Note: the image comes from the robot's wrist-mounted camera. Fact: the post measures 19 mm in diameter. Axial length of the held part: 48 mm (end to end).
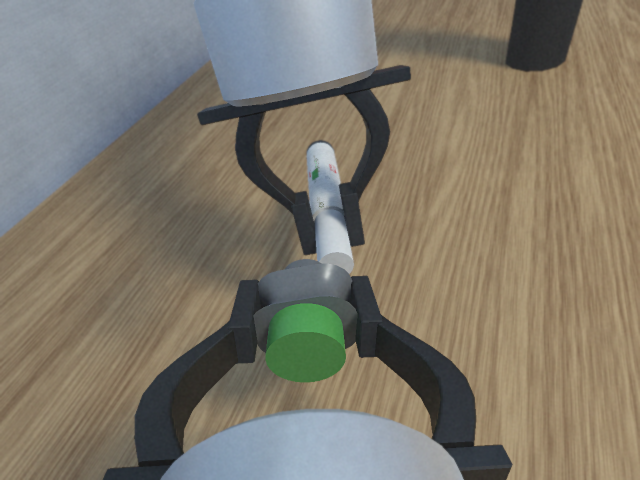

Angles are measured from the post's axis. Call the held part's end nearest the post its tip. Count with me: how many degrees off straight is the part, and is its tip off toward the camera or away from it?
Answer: 3 degrees, away from the camera.
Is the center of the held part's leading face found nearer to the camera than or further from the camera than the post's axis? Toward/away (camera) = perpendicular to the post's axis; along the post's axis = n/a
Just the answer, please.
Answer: Nearer
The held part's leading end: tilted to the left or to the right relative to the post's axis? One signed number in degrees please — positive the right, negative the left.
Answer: 1
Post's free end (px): (335, 266)
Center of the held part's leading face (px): (306, 277)
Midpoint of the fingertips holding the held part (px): (305, 294)
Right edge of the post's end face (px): (353, 264)
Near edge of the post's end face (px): (335, 252)
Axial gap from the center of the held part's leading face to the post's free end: 8.1 mm
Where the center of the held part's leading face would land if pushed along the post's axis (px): (305, 266)
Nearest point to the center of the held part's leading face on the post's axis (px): (337, 276)
